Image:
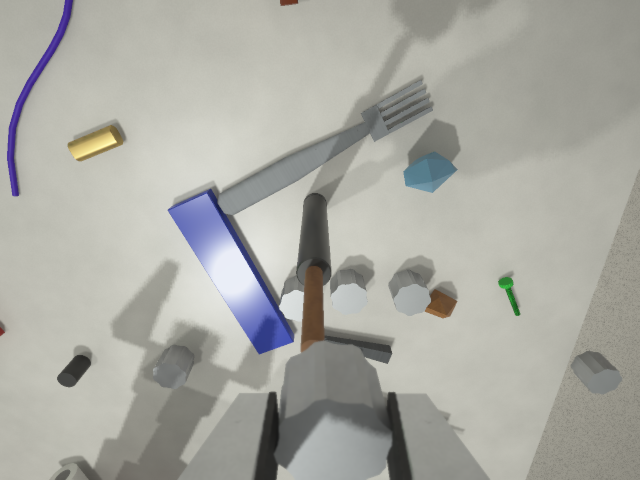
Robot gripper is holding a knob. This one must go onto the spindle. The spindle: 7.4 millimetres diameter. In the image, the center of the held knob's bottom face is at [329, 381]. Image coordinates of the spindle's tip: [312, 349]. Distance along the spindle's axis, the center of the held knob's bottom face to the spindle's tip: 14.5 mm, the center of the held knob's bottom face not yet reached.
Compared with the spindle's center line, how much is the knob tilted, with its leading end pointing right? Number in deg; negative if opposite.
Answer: -1

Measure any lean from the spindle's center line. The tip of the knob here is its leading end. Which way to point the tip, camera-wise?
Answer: Toward the camera.

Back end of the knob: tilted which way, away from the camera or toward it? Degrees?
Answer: Toward the camera, 5°

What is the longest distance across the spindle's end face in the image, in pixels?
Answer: 24 px

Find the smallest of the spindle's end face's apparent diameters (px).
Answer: 19 px

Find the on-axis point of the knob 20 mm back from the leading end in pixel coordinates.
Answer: [333, 445]

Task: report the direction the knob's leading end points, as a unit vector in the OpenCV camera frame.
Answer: [-0.02, -0.31, 0.95]

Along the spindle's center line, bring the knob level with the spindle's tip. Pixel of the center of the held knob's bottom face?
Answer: [327, 344]

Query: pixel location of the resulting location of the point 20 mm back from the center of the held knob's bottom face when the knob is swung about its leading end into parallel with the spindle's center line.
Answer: [332, 452]
